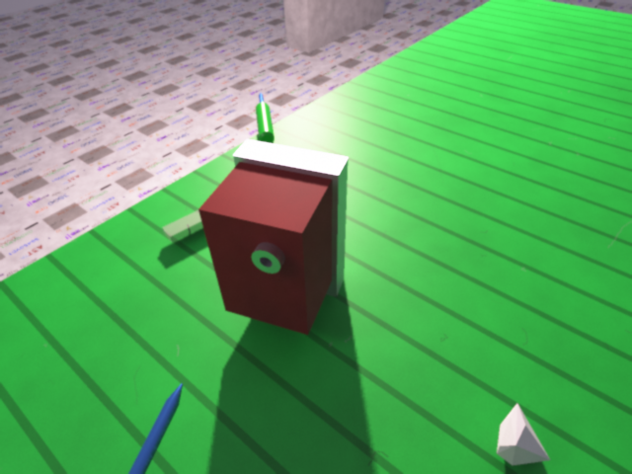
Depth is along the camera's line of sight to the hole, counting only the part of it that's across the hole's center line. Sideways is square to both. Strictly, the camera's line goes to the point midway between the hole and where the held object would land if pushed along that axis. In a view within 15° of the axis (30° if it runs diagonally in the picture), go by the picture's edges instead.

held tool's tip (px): [181, 384]
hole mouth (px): [265, 262]
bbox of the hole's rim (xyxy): [259, 257, 272, 267]
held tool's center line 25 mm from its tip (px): [142, 462]
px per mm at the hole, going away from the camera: 1.5
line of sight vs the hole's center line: 53°
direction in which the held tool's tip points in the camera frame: [0.25, -0.69, 0.68]
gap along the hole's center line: 56 mm
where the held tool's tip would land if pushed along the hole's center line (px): [255, 265]
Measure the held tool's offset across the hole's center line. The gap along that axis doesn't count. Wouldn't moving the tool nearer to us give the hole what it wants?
Yes
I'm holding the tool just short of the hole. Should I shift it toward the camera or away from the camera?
I should shift it toward the camera.
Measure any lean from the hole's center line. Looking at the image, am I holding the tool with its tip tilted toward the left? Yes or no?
Yes
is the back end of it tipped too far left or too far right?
right
